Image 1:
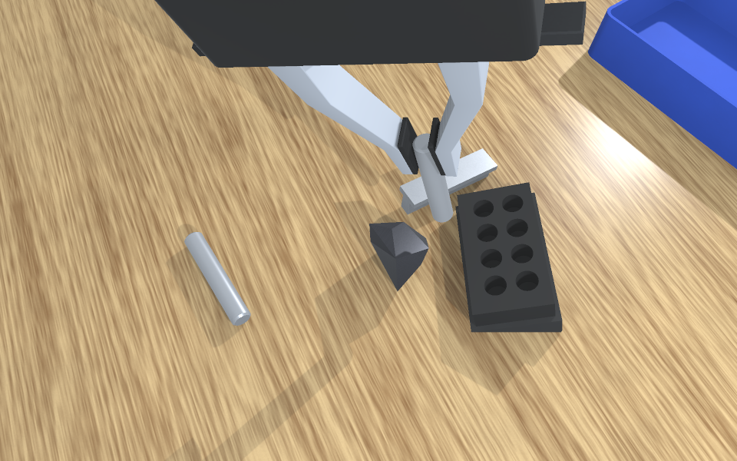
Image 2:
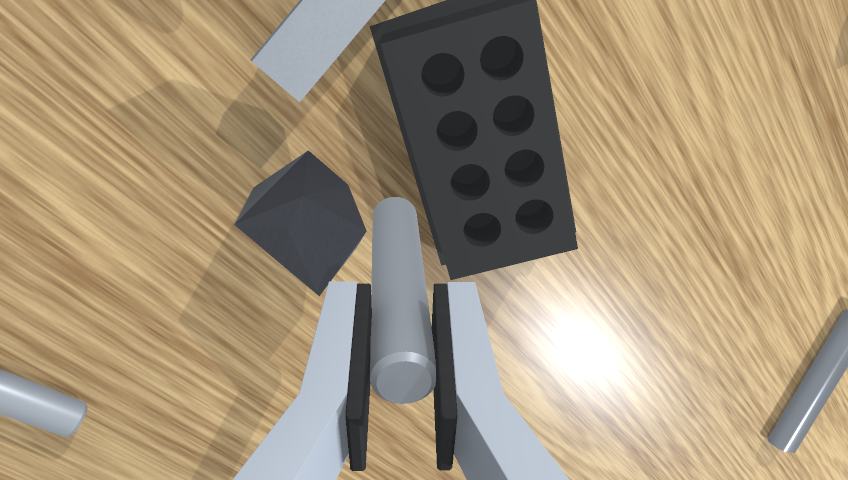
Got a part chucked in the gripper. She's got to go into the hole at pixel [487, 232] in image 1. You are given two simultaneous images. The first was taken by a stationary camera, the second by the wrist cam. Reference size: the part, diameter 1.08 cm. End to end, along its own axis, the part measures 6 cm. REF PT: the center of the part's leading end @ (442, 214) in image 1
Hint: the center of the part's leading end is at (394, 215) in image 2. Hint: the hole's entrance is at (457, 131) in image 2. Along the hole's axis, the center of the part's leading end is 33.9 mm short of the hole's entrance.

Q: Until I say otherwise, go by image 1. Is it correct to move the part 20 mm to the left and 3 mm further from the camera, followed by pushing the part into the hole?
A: No. That move goes the wrong way. Move the part 20 mm to the right and 3 mm further from the camera. Then push it straight in.
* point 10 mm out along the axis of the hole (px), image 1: (485, 223)
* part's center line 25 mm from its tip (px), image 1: (436, 187)
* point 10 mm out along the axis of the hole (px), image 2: (460, 142)
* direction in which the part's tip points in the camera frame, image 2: [-0.07, -0.48, 0.88]
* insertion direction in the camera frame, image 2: [-0.03, -0.47, 0.88]
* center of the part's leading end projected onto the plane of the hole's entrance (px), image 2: (396, 165)
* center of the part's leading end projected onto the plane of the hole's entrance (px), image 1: (453, 246)
